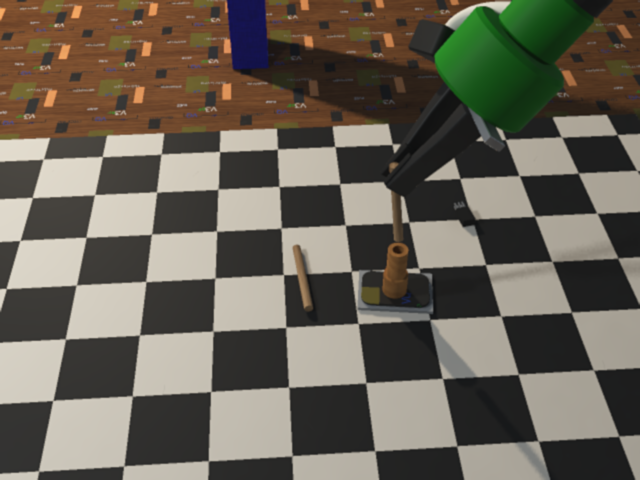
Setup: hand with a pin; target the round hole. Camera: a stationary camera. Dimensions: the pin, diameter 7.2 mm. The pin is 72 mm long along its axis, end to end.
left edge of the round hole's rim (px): (392, 249)
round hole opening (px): (398, 249)

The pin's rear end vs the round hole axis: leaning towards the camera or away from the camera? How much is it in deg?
2 degrees away

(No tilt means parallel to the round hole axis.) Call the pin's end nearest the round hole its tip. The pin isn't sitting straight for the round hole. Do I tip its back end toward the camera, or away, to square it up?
Toward
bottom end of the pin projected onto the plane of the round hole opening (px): (397, 247)
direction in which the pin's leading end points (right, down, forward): [0.11, 0.74, 0.66]

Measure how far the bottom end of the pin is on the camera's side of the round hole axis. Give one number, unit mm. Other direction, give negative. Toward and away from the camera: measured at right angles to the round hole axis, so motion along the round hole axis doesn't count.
-2.6
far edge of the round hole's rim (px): (398, 245)
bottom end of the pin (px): (398, 238)
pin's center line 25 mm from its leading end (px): (397, 214)
